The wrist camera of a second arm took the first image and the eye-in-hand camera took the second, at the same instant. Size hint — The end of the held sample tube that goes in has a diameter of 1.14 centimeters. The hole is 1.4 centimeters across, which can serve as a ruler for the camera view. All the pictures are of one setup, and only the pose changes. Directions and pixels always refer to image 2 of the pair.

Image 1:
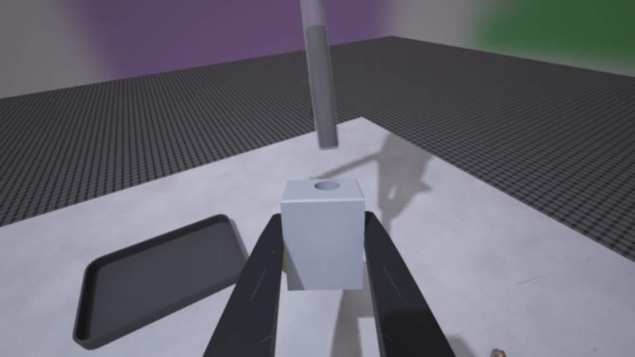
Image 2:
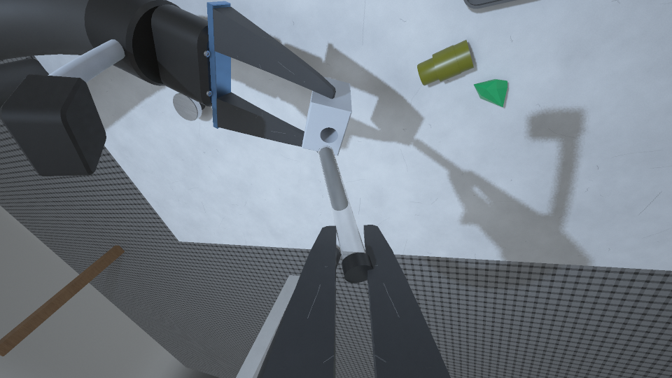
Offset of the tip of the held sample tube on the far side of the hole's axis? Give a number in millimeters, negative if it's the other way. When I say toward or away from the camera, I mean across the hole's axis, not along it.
1.0
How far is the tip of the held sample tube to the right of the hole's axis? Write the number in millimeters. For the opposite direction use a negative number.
-2.1
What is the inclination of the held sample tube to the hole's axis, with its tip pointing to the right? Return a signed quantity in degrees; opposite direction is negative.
-10
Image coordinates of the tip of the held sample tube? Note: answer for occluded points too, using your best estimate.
(325, 151)

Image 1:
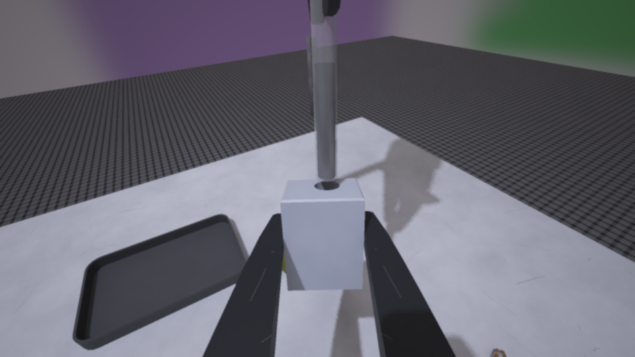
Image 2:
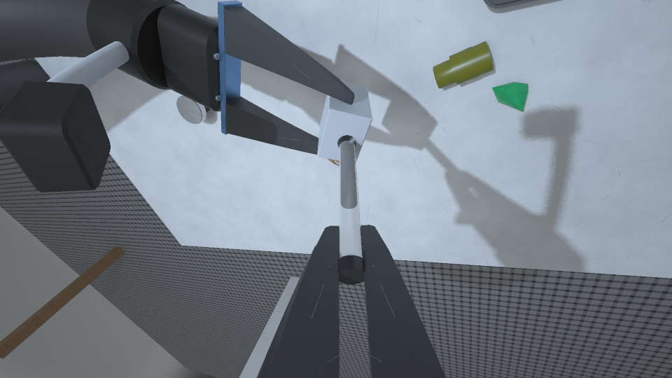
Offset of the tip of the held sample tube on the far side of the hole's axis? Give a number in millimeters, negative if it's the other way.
0.0
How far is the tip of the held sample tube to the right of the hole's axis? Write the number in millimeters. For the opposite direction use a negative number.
0.0
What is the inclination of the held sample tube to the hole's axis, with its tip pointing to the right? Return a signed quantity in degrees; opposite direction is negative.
0
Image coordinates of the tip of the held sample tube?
(347, 146)

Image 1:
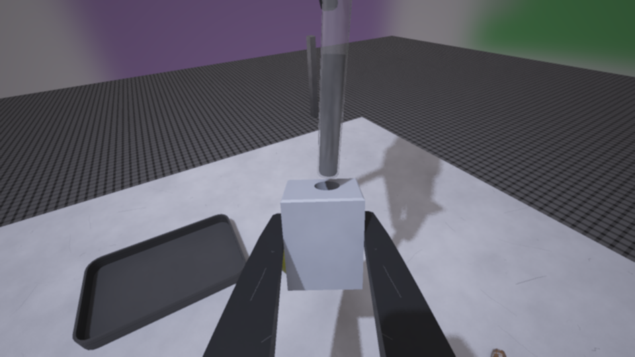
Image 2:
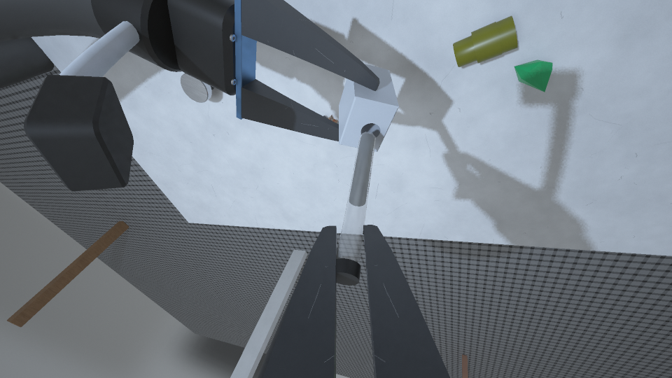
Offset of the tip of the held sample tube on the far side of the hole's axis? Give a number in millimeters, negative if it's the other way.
-0.6
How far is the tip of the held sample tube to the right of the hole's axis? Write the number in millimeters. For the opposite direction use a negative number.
-2.5
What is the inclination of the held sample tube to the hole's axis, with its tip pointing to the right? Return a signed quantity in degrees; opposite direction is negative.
10
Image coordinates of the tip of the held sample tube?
(367, 137)

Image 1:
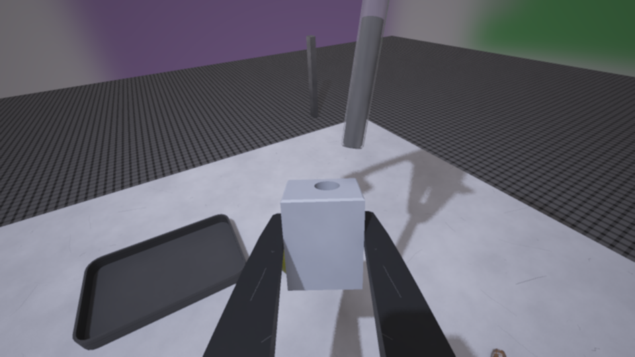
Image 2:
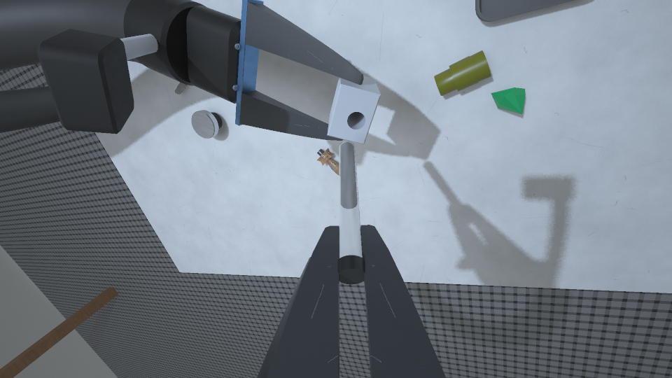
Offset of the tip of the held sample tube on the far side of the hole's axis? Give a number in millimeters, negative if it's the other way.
10.8
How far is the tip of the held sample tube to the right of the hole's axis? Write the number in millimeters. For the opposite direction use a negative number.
-8.2
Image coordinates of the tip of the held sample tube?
(347, 146)

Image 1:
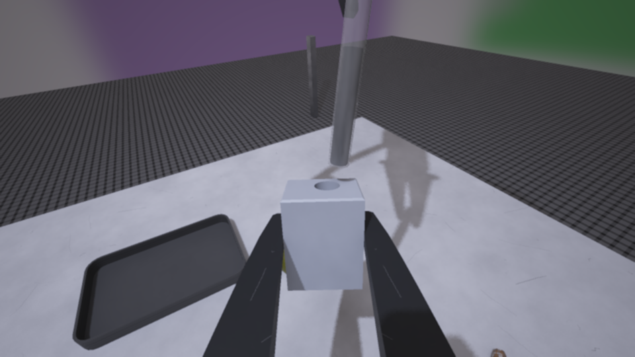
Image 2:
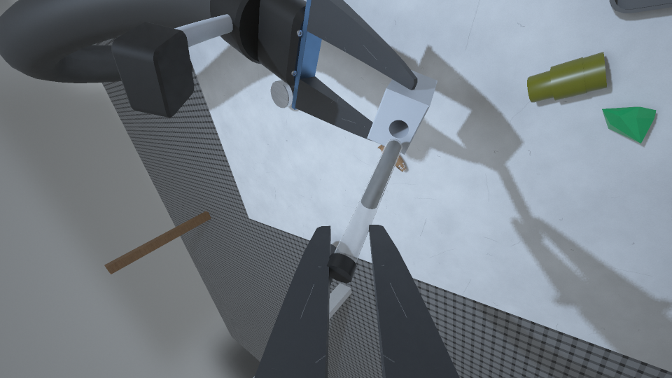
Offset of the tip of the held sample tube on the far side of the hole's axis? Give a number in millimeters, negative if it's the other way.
6.5
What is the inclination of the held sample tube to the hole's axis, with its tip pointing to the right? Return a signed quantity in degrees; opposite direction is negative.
0
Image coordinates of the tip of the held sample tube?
(394, 145)

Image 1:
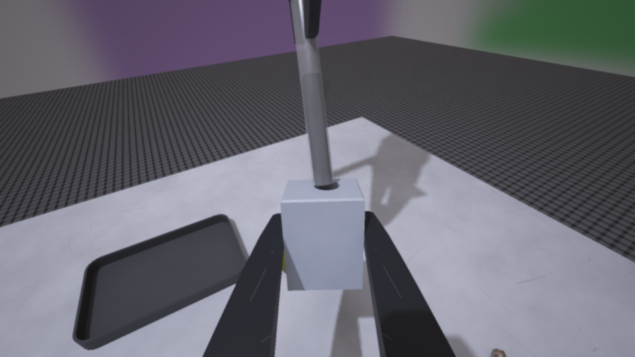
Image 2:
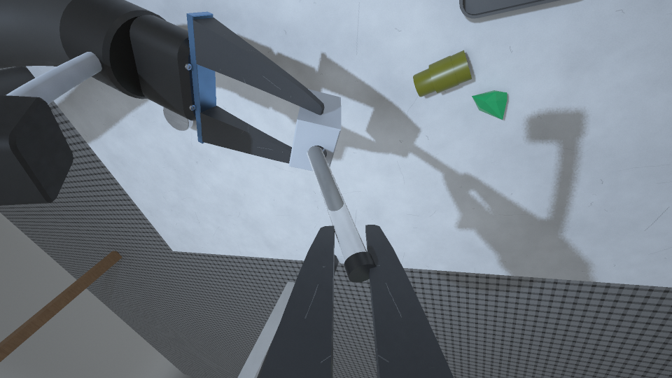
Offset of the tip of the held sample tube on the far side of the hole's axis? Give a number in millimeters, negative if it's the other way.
-2.1
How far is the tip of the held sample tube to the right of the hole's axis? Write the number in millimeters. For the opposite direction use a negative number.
-2.2
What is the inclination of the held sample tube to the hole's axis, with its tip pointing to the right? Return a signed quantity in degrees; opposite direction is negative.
-16
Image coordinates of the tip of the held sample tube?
(314, 152)
